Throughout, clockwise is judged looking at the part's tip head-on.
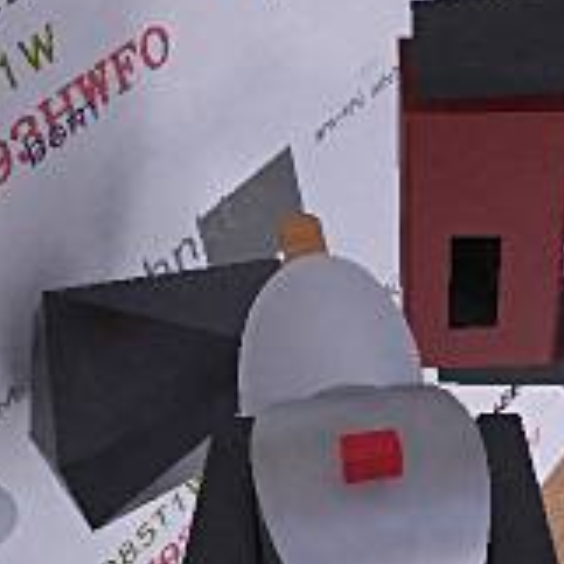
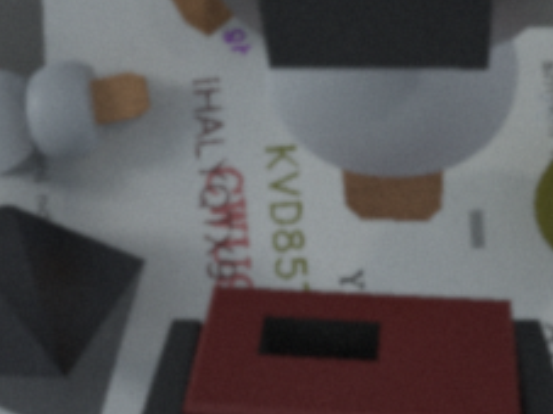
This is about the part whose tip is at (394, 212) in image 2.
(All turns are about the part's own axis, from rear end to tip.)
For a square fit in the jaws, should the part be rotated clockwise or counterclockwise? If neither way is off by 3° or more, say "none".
none
